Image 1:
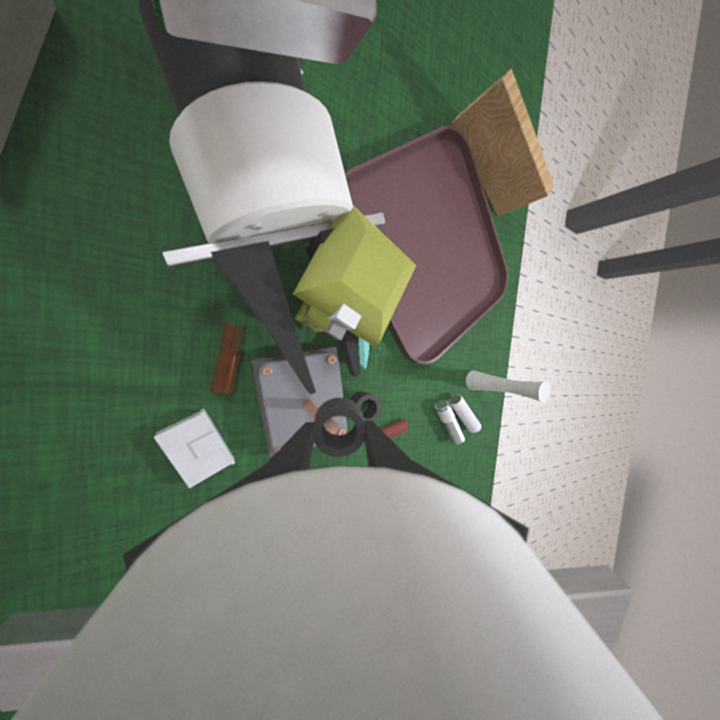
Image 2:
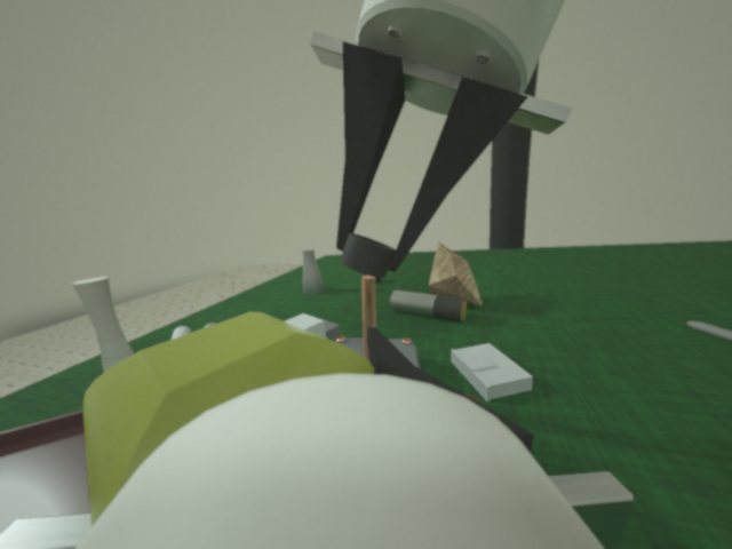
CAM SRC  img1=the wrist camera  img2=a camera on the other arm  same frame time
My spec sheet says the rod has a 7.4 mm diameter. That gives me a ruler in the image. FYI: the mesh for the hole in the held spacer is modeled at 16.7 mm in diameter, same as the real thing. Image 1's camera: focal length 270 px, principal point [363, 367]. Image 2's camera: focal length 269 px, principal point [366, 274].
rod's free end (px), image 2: [368, 277]
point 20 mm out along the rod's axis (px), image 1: [346, 441]

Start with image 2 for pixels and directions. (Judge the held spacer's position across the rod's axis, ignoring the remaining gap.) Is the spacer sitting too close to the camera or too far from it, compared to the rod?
Too close

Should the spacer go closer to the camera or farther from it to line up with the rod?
Farther
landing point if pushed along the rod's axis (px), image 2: [363, 280]
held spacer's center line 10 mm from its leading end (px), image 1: [339, 428]
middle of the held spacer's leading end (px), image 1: [339, 419]
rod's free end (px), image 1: [332, 428]

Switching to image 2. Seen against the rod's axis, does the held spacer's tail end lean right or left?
right
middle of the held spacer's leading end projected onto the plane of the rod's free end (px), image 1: [335, 416]
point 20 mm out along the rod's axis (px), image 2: [368, 239]
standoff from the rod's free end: 6.2 mm
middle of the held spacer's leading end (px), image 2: [362, 268]

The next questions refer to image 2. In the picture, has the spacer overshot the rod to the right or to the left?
It has overshot to the left.

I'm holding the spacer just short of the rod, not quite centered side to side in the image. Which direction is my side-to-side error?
Leftward.
